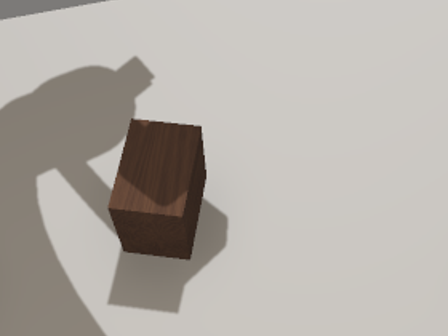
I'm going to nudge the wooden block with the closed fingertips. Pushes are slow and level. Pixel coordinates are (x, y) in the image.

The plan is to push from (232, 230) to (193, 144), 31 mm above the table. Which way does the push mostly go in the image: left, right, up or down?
up

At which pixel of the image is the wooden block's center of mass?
(161, 190)

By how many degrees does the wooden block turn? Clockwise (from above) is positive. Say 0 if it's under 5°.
-25
